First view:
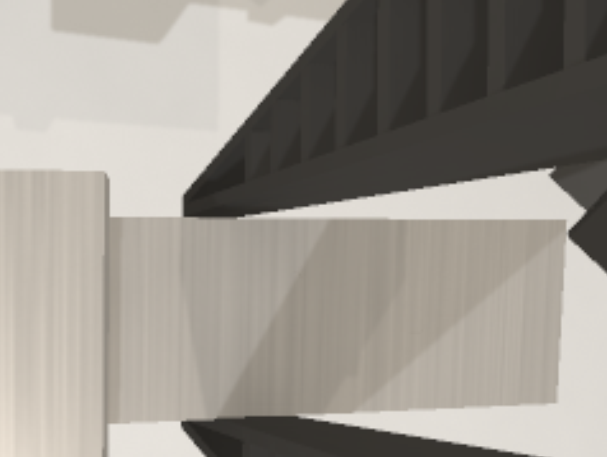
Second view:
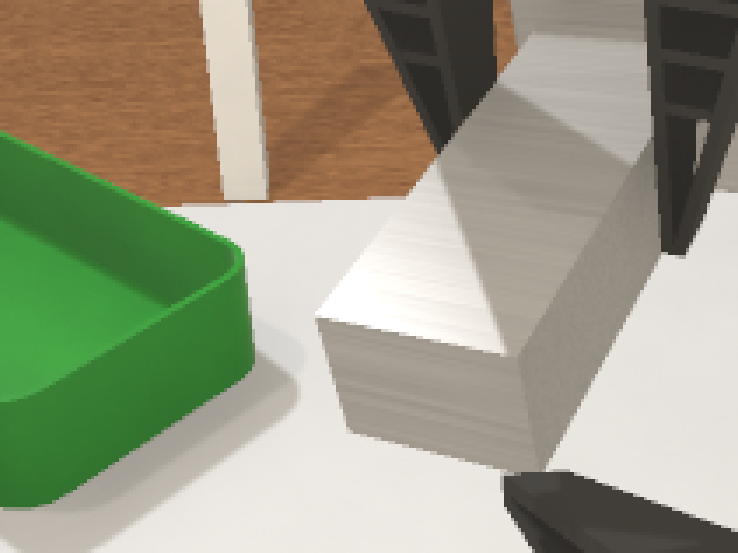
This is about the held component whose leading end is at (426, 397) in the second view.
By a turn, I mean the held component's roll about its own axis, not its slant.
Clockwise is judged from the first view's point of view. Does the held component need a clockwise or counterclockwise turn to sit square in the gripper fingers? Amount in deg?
counterclockwise, 5°

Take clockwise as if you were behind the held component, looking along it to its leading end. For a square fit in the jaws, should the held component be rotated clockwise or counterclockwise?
counterclockwise

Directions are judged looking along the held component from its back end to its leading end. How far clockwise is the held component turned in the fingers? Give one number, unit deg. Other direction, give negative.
5
